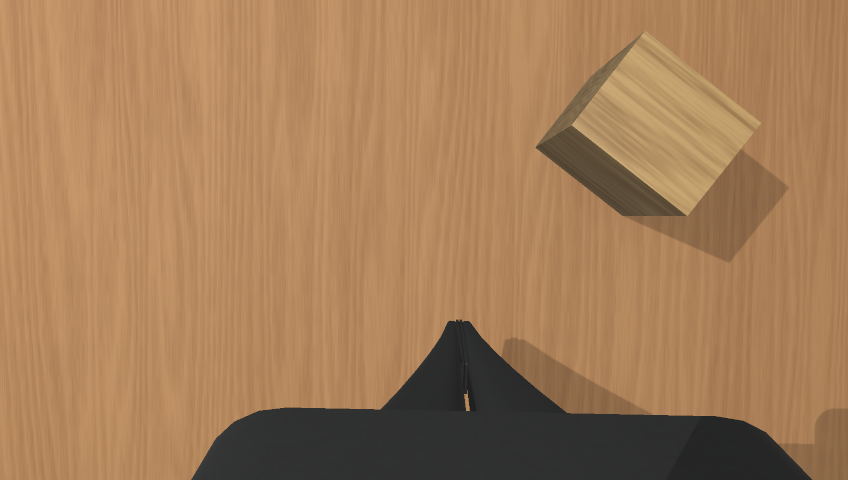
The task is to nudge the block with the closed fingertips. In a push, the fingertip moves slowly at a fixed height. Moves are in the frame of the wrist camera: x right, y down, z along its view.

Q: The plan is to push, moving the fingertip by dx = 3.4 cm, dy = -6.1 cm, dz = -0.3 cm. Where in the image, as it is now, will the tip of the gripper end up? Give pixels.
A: [583, 111]

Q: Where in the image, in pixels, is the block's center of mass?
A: [632, 137]

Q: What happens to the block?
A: It slides, and turns clockwise by about 30° (seen from above).

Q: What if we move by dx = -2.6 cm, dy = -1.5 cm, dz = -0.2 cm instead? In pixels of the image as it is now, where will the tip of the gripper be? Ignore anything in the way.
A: [363, 281]

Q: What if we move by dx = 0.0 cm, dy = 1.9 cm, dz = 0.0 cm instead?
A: [459, 399]

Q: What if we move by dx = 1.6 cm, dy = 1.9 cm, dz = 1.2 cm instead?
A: [509, 387]

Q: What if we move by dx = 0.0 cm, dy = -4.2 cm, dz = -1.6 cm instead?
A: [462, 174]

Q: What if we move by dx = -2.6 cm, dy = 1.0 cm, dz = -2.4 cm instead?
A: [354, 392]
